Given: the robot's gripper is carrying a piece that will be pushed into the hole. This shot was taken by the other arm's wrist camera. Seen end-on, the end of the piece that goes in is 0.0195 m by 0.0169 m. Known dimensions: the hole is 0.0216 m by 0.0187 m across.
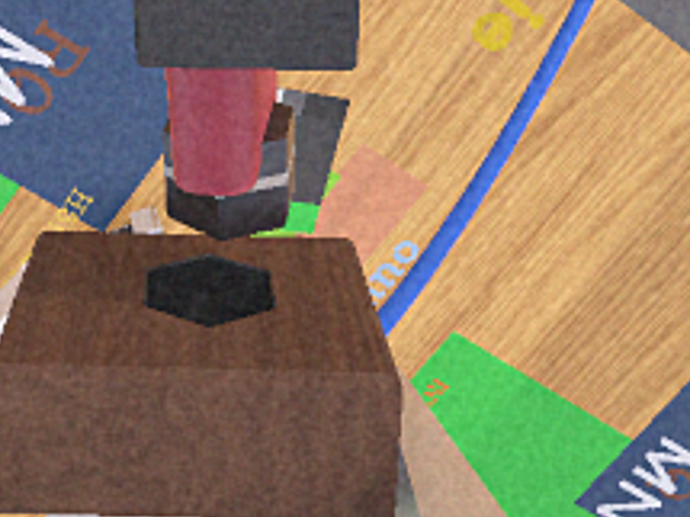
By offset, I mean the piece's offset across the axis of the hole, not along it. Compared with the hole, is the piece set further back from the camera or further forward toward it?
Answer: Further forward

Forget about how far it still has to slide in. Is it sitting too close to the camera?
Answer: Yes

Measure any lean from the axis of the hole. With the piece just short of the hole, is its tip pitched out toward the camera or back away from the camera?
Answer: Back away from the camera

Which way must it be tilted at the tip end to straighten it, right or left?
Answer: left

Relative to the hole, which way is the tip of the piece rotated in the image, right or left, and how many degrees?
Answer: Right, 2 degrees

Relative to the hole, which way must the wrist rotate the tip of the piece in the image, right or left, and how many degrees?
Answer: Left, 2 degrees

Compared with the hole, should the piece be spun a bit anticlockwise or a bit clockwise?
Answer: anticlockwise

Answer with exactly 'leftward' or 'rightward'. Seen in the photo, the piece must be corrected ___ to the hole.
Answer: leftward
